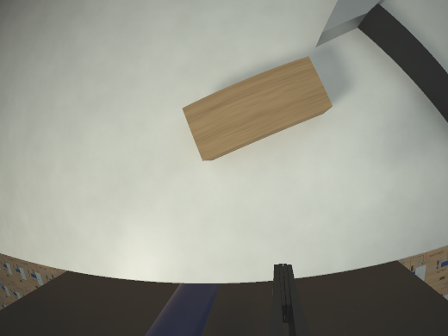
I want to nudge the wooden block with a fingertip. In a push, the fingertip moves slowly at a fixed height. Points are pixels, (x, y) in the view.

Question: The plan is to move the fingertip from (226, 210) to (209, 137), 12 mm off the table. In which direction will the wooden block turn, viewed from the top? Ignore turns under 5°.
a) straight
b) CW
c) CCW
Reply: b
